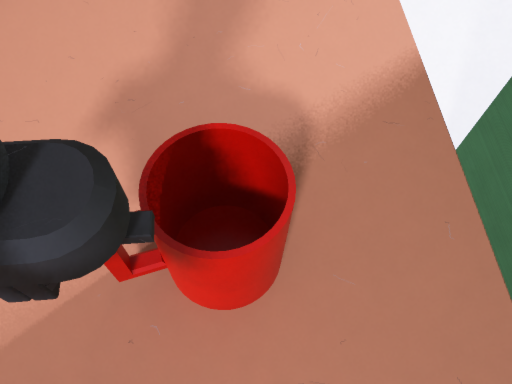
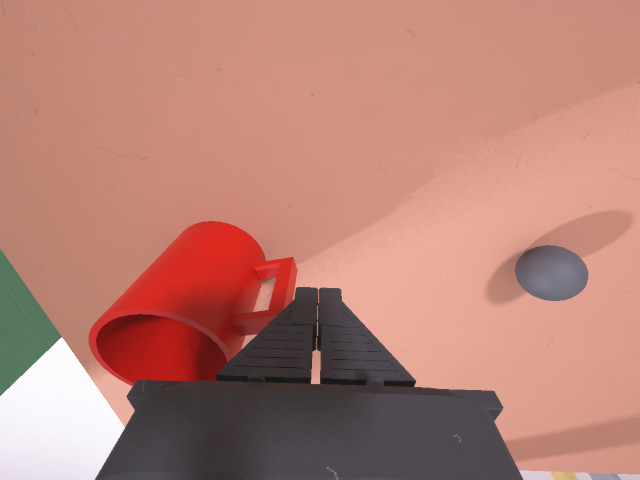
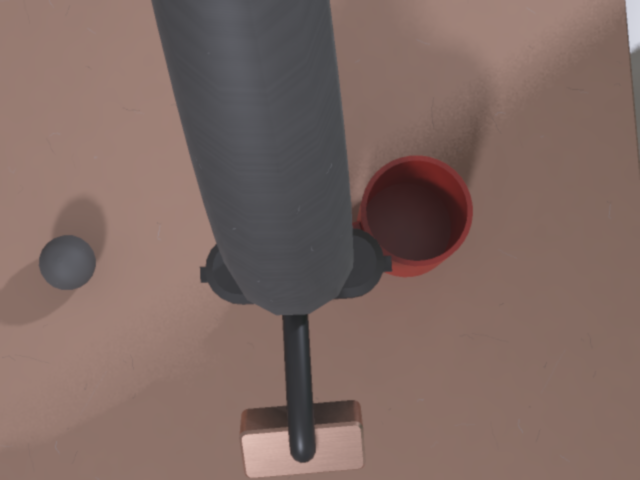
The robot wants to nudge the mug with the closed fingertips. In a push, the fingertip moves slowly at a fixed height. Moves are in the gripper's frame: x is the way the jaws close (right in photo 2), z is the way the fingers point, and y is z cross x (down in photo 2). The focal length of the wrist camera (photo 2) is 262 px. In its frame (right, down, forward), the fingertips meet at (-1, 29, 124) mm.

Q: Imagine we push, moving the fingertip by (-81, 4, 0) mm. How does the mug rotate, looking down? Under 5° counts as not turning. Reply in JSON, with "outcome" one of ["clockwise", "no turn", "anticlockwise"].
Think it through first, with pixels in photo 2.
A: The push goes from (318, 300) to (149, 302).
In photo 2, it goes mostly left.
The center of mass is at (211, 292). Projected to the push's height, it's at (182, 345).
The push's line passes above the center of mass.
Pushing left, above the center of mass, turns it counterclockwise.
Answer: {"outcome": "anticlockwise"}

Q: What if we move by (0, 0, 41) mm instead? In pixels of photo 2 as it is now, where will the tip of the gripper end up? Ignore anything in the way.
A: (319, 252)

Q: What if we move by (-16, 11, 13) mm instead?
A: (288, 299)

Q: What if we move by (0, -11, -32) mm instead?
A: (316, 343)

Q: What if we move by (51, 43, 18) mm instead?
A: (400, 334)
